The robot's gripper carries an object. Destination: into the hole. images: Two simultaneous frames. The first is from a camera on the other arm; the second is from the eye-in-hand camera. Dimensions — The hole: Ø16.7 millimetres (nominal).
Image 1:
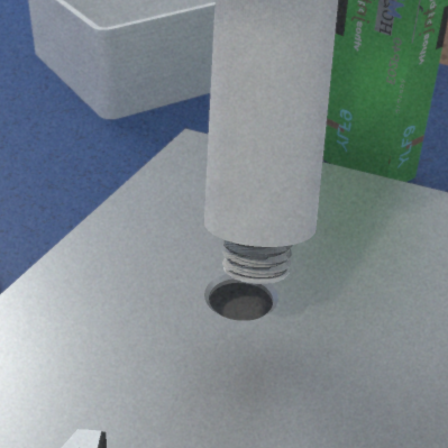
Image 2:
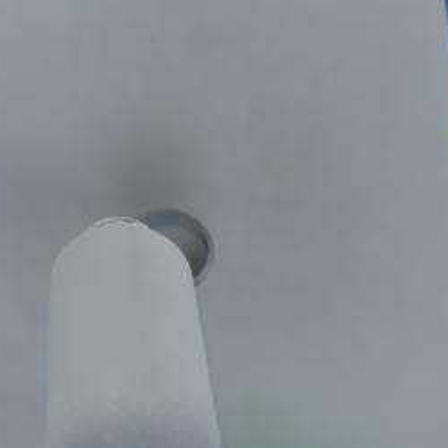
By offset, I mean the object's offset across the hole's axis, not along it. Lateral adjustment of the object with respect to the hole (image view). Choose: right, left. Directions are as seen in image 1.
Left
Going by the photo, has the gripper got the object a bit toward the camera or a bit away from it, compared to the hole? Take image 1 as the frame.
A bit toward the camera, 9.8 mm.
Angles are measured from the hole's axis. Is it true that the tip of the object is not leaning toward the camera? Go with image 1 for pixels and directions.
No
